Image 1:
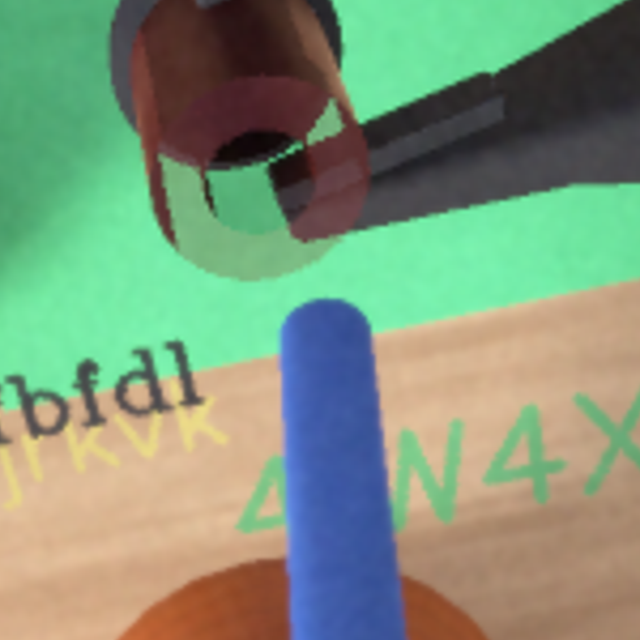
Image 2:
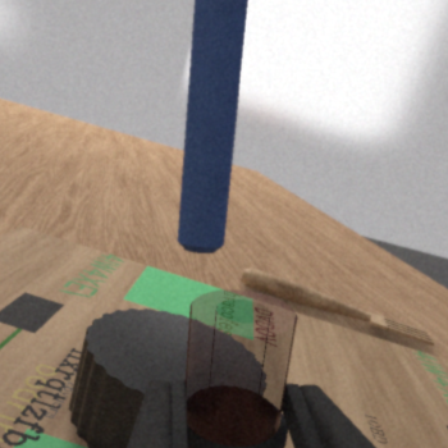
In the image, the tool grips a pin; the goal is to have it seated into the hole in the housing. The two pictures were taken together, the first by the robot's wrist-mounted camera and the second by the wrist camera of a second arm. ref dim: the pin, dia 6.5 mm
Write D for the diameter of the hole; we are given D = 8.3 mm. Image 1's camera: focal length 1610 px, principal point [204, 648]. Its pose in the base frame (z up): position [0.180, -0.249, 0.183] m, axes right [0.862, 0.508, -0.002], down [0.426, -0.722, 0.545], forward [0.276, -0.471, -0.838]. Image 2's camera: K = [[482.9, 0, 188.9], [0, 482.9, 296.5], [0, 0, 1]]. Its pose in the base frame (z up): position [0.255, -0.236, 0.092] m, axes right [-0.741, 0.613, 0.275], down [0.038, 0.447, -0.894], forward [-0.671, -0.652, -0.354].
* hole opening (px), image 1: [260, 183]
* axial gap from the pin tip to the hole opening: 9.5 mm
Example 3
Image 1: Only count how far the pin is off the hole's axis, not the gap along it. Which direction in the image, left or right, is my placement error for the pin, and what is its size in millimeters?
Right, 1.6 mm
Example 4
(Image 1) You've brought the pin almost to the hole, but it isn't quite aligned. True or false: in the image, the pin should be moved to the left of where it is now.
True
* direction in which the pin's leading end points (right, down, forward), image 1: [0.01, -0.71, 0.70]
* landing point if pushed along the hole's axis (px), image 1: [304, 258]
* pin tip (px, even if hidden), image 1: [324, 328]
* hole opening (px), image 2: [243, 310]
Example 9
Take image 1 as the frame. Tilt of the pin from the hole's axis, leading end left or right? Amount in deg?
right, 7°
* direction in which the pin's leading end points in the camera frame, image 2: [-0.08, 0.95, 0.29]
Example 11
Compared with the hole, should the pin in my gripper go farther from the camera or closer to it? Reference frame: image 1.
It should go closer to the camera.
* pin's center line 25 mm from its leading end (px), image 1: [343, 566]
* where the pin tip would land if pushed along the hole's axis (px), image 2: [195, 311]
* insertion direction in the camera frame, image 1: [-0.11, -0.69, 0.71]
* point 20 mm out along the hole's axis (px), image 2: [259, 176]
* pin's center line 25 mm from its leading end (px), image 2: [216, 53]
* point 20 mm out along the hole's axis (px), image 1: [302, 335]
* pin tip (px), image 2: [200, 250]
